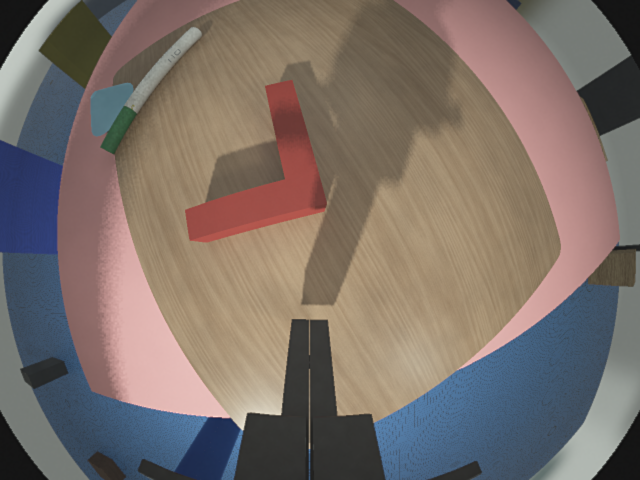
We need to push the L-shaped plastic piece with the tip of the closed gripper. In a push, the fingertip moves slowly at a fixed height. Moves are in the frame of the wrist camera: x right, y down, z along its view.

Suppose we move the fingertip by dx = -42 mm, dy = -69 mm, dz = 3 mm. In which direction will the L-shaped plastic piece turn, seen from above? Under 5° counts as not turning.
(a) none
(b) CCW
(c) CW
c
